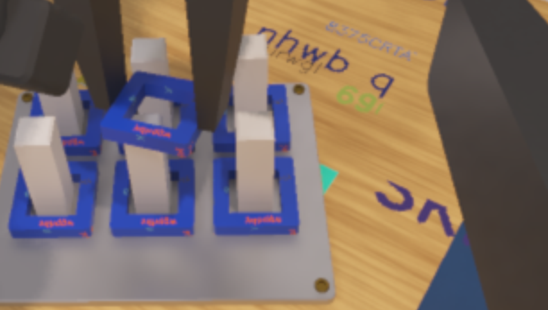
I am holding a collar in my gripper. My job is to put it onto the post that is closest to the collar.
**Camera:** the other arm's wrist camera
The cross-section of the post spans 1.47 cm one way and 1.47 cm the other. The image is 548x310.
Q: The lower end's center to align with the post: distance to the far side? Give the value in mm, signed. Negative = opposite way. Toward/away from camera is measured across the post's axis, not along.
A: 1
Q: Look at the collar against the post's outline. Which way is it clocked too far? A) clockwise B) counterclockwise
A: A
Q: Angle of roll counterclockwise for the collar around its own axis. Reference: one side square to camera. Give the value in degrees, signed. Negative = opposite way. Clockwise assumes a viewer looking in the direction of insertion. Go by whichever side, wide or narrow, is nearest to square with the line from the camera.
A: -25
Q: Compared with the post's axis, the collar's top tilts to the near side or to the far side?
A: Far side
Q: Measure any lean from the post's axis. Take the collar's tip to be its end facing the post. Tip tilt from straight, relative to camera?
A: 9° toward the camera.
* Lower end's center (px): (161, 118)
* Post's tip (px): (142, 126)
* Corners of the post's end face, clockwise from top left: (128, 114), (158, 114), (157, 138), (126, 138)
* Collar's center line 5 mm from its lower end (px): (160, 109)
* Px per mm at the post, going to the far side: 1.9
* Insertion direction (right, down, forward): [0.08, 0.71, 0.70]
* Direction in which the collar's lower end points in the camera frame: [0.08, 0.81, 0.59]
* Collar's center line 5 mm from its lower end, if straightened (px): (160, 110)
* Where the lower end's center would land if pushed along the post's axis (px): (161, 125)
